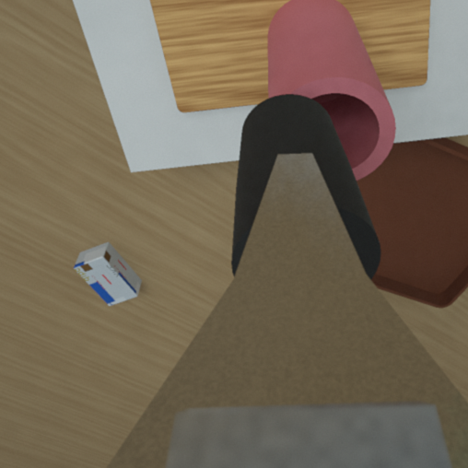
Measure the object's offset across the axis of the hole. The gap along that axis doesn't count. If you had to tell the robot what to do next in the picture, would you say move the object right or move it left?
I'd say move it right.
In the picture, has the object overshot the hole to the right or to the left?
It has overshot to the left.
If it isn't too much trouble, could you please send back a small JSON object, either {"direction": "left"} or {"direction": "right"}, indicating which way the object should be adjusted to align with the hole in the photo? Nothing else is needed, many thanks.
{"direction": "right"}
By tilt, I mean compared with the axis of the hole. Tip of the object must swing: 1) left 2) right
2
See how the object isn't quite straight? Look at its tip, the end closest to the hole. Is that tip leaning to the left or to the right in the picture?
Left
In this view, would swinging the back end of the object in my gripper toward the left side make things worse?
No
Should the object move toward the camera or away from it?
away
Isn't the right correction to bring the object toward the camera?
No
